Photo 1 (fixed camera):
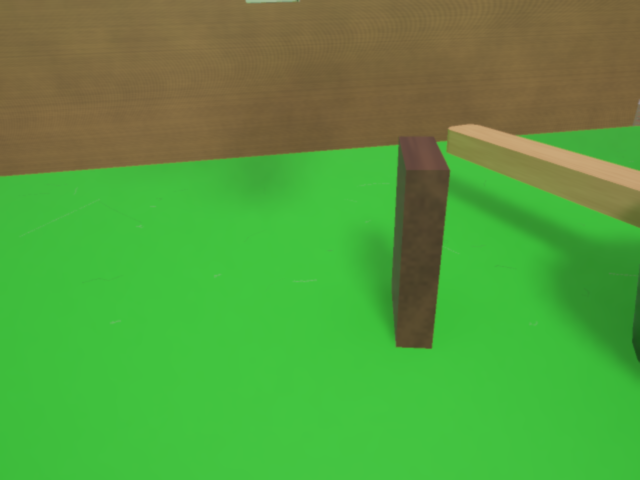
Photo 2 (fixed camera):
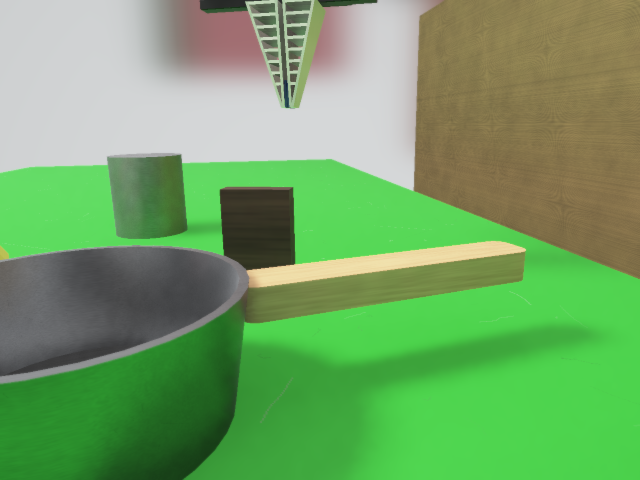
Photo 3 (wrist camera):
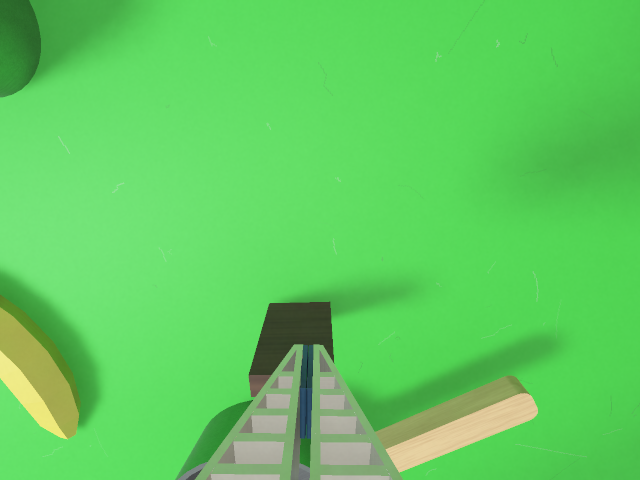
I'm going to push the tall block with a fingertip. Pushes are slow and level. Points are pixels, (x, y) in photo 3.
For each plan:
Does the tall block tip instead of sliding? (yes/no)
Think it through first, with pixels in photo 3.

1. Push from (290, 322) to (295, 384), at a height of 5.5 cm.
Center of mass: (296, 341)
The push is 5.5 cm up, and the edge of the base is 0.6 cm past the center of mass.
Tipping takes table friction over about 0.1, and most tables have more.
Answer: yes
